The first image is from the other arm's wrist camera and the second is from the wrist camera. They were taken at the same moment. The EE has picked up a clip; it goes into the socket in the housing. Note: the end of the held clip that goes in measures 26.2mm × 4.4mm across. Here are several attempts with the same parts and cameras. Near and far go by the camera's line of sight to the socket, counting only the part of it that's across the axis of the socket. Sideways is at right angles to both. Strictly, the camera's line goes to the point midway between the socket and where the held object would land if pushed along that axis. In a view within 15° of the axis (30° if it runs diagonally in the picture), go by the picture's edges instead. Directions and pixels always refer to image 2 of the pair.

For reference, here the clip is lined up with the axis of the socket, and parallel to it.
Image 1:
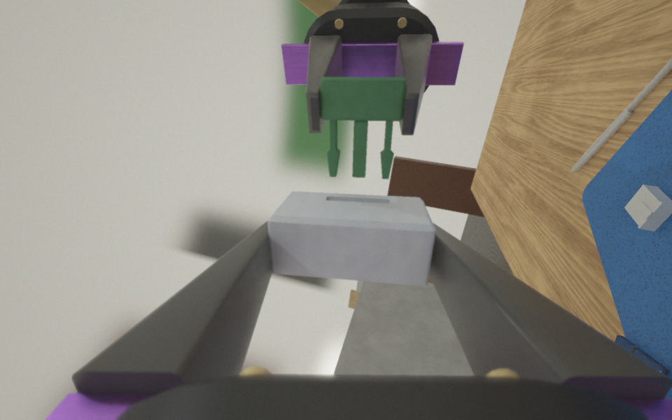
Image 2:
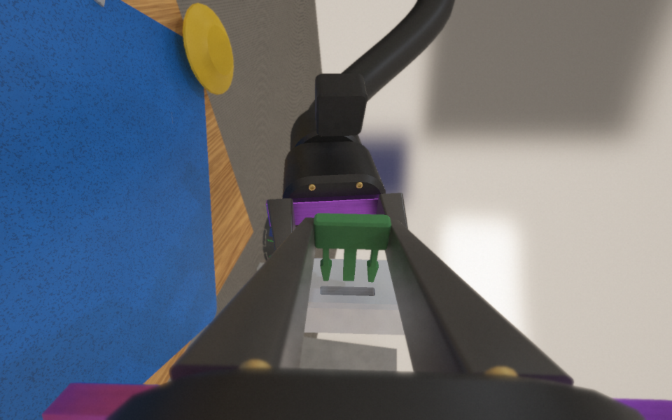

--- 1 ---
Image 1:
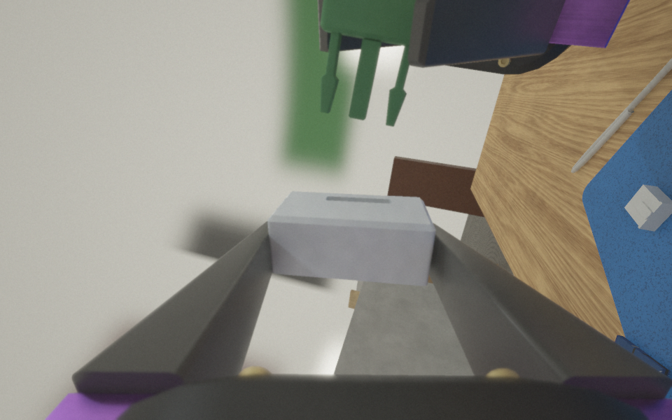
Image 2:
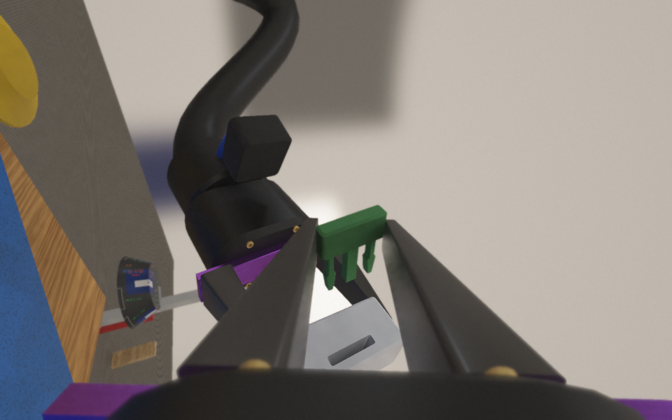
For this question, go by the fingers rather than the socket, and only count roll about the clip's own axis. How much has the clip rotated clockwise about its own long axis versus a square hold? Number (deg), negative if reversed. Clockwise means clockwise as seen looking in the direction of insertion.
-30
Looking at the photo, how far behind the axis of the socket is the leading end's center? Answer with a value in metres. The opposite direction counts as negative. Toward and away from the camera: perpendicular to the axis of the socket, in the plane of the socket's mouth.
0.0114
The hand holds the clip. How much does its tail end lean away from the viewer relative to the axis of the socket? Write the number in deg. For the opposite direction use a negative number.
-6

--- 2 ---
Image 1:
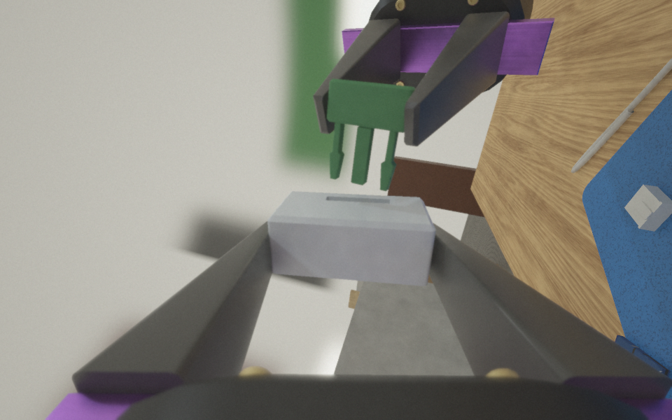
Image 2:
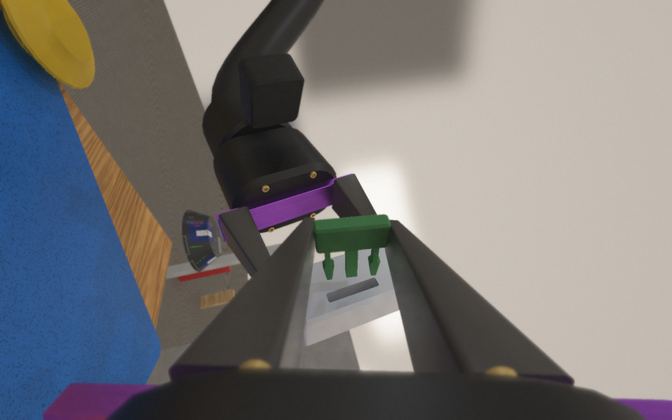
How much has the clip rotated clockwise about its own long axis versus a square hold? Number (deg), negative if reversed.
-6
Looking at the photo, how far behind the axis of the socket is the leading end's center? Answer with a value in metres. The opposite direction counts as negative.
0.0031
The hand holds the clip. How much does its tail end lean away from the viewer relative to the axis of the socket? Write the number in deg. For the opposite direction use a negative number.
-2

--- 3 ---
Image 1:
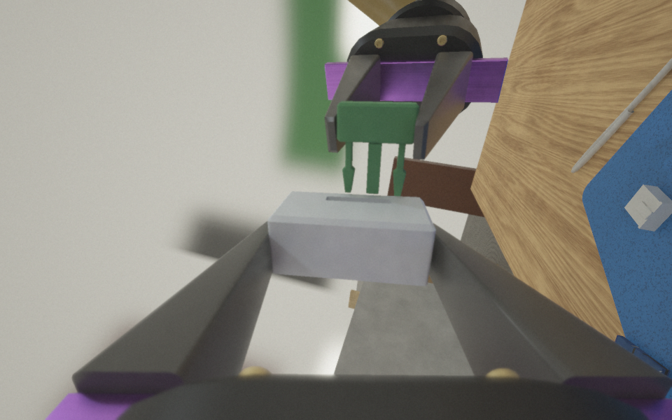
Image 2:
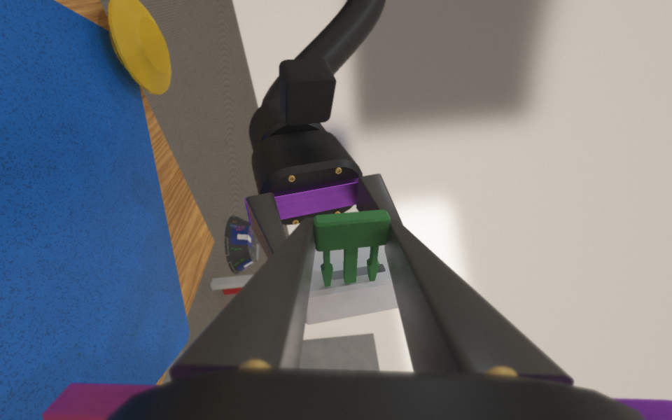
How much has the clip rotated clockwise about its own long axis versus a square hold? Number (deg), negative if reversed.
-10
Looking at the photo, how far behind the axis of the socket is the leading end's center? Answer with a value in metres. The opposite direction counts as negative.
-0.0071
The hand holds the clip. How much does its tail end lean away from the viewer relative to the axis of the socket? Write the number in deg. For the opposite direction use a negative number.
4

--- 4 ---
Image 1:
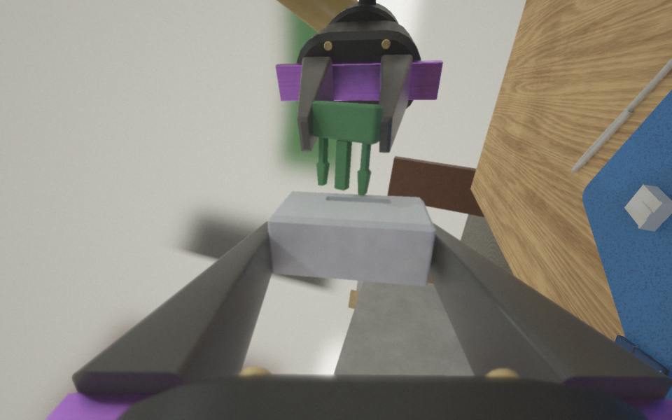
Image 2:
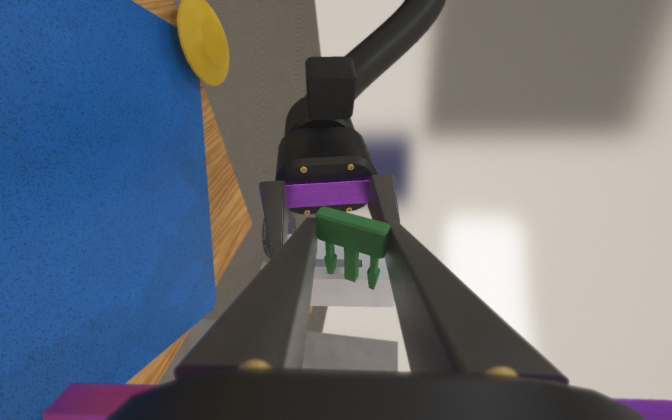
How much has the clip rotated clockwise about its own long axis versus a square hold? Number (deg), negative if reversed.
24
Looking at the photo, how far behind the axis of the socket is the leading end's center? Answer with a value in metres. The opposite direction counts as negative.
-0.0099

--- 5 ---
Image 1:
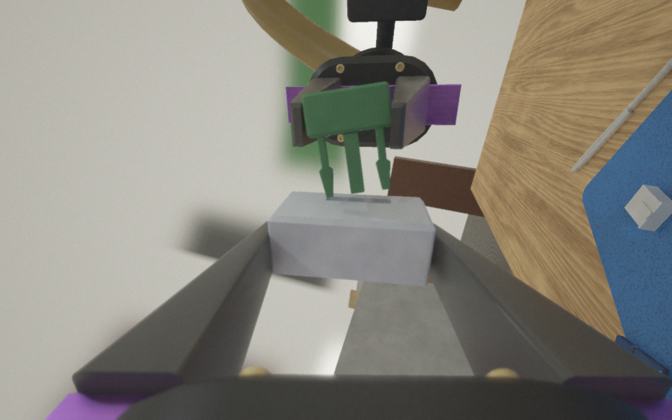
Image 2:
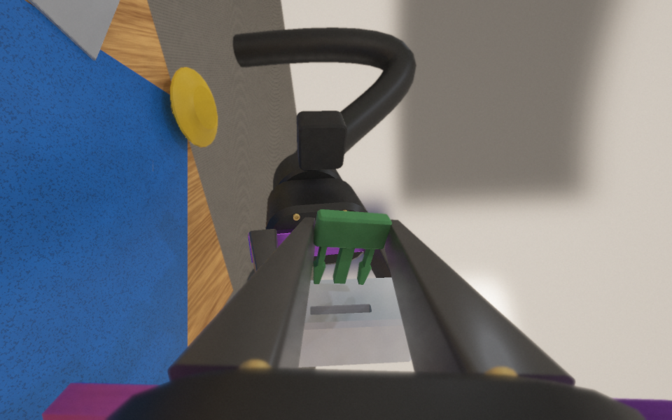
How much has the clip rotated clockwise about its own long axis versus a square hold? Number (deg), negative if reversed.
-10
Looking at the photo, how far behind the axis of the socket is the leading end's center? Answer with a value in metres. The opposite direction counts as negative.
0.0106
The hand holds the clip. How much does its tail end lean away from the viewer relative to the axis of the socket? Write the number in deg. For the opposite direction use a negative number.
-7
